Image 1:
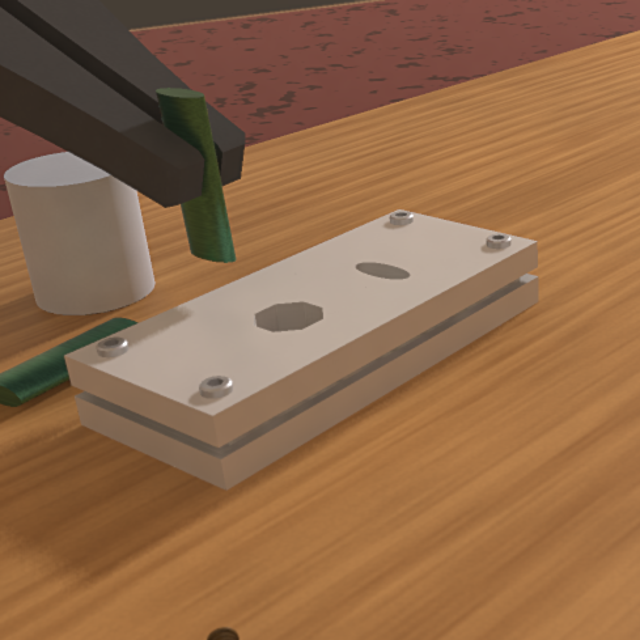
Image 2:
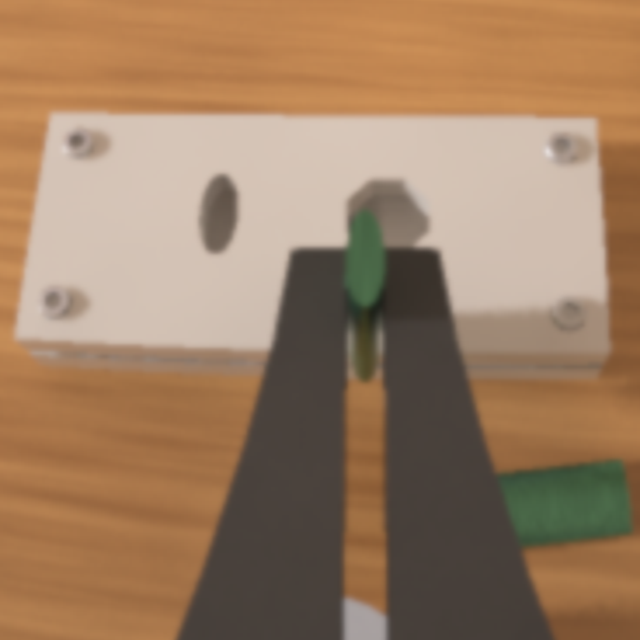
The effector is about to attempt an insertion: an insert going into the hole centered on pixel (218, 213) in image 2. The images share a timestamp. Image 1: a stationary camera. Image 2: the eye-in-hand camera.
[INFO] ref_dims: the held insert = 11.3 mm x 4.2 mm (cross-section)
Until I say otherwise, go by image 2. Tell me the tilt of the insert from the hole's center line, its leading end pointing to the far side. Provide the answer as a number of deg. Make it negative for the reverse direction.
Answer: +0.7

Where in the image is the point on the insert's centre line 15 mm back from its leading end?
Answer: [365, 303]

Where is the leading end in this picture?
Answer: [365, 342]

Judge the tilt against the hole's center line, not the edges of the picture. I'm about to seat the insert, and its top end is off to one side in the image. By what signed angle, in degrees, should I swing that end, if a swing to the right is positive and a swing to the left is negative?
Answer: -2.1°

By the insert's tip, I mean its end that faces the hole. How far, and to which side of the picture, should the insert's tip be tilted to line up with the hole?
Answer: 2.1° to the right

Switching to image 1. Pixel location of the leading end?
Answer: [213, 255]

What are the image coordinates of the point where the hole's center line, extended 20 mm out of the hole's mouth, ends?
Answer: [372, 168]

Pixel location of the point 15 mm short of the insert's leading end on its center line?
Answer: [197, 177]

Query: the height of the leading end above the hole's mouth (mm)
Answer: 6.2

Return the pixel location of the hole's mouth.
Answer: [382, 270]

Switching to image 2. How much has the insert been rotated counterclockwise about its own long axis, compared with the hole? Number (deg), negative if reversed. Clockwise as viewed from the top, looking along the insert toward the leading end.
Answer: +1.7

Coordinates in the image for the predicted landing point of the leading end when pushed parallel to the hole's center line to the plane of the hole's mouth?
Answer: [366, 355]

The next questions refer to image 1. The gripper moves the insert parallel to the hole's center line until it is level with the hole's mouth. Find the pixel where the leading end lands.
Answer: [218, 286]

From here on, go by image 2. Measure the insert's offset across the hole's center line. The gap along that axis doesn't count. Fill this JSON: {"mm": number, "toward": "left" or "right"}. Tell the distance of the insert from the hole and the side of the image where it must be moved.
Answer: {"mm": 14.7, "toward": "left"}

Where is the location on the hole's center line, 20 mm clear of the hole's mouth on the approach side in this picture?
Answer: [195, 149]

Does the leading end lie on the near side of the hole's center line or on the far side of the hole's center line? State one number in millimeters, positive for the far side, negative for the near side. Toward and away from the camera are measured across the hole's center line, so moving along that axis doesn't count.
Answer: -26.5

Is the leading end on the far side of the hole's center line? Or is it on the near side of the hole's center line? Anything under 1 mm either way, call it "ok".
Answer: Near side

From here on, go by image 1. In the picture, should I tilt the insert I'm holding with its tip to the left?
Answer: Yes

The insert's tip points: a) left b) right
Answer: b

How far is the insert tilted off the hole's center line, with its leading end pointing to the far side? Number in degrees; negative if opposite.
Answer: +1.4
